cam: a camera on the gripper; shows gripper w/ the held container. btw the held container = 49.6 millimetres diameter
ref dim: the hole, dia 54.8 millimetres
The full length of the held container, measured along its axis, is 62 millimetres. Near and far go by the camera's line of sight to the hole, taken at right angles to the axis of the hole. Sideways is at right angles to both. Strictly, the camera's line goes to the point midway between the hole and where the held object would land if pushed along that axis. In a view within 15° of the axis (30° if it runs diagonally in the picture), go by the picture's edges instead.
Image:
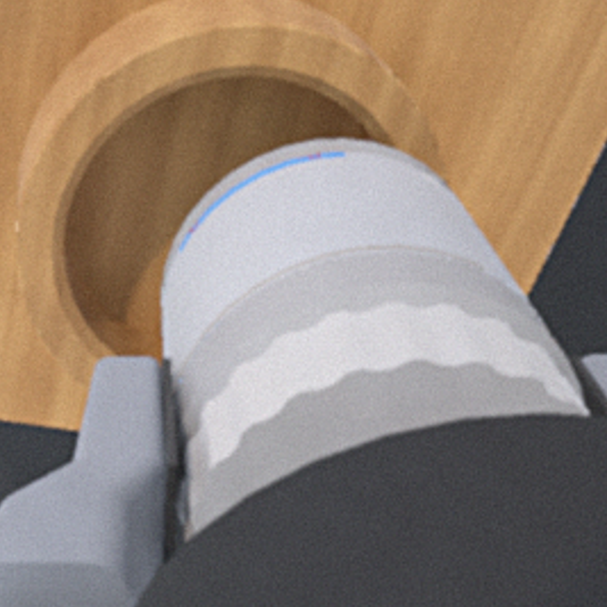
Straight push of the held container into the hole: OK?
Not yet. Tilt the held container's rear end 3° right and 3° away from the camera, pivoting on its leading end. Shift the held container 10 mm left and 9 mm toward the camera. Then guide it straight in.
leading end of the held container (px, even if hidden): [315, 288]
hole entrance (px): [231, 252]
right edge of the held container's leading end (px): [456, 233]
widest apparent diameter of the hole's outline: 345 px
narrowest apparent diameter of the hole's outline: 304 px
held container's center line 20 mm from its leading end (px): [335, 351]
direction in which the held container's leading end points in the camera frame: [0.02, -0.60, 0.80]
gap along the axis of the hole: 6 mm
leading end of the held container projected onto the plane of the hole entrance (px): [307, 272]
